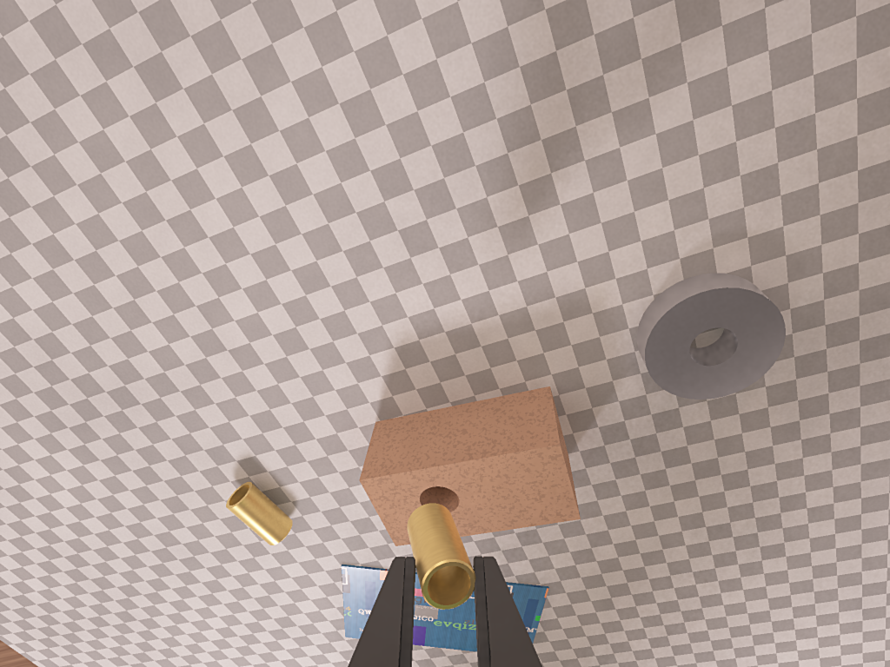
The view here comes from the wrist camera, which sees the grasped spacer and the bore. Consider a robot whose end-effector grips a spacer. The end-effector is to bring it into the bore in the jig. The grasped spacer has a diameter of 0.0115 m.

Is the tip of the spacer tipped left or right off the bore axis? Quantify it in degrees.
13° left

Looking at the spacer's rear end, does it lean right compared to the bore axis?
yes

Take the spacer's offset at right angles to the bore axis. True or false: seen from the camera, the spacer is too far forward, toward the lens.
True

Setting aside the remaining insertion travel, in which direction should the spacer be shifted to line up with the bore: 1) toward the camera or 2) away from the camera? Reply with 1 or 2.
2

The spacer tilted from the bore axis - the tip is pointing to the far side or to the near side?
far side

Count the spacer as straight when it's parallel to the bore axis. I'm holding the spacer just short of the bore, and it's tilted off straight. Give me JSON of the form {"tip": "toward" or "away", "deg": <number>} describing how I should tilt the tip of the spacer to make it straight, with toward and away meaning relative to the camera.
{"tip": "toward", "deg": 22}
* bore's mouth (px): (439, 500)
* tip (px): (430, 524)
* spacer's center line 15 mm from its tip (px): (441, 561)
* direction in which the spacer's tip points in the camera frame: [-0.20, -0.19, 0.96]
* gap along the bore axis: 0.0200 m
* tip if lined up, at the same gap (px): (433, 560)
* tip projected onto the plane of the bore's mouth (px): (437, 465)
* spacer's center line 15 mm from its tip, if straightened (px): (423, 580)
